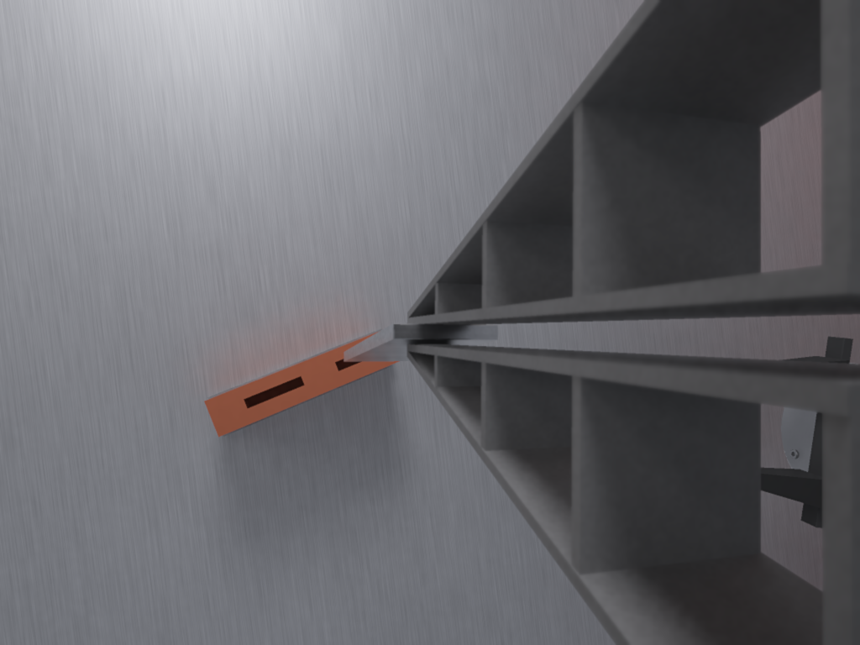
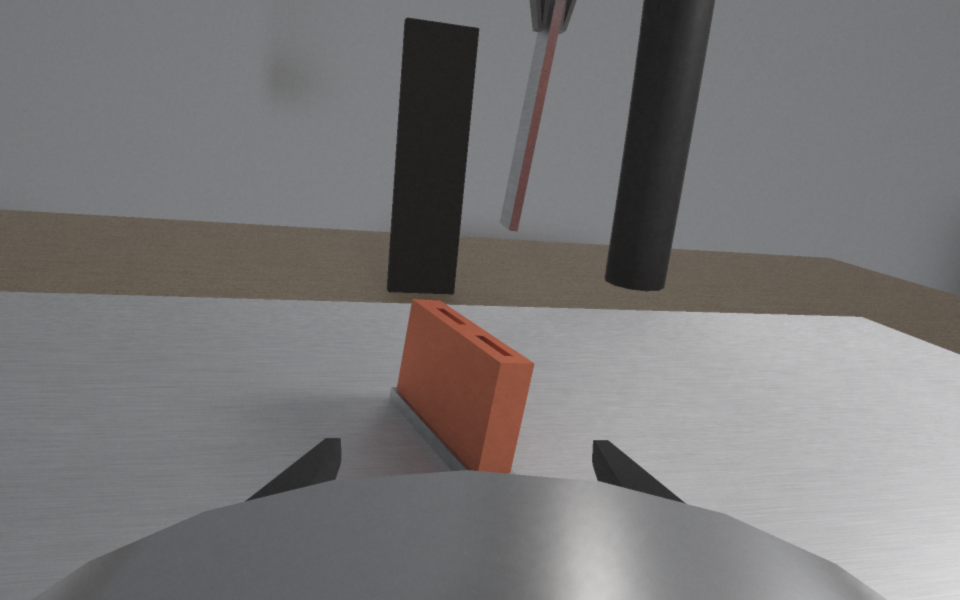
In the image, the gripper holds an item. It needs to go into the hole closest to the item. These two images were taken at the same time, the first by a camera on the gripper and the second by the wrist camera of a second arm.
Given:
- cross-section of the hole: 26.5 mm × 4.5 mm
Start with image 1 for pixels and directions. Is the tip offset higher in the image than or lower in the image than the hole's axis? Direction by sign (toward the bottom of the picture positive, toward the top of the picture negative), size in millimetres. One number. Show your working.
Tip at (377, 356), hole at (363, 355)
Gap along the axis ≈ 51.9 mm
Pushed straight in, it lands at (358, 363)
Its miss has a component of 7.8 px toward the bottom of the picture
Scale that way ≈ 2.16 px/mm
Offset = 7.8 / 2.16 = 3.6 mm
Final answer: 3.6

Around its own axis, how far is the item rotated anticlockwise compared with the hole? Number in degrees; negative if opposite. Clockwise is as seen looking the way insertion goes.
-22

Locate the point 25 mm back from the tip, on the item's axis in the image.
(390, 352)

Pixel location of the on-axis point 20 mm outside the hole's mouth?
(370, 352)

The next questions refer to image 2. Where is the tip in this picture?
(508, 227)

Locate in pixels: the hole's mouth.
(493, 345)

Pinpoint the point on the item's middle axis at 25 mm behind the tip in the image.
(520, 167)

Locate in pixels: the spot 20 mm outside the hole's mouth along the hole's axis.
(502, 301)

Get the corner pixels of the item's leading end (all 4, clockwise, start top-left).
(499, 222), (507, 224), (517, 231), (508, 230)

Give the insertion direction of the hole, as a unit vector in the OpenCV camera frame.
[-0.19, 0.96, 0.21]

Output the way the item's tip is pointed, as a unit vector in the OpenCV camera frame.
[-0.19, 0.96, 0.21]

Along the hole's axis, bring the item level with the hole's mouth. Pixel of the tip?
(484, 342)

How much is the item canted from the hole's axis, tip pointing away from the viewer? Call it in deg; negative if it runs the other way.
0
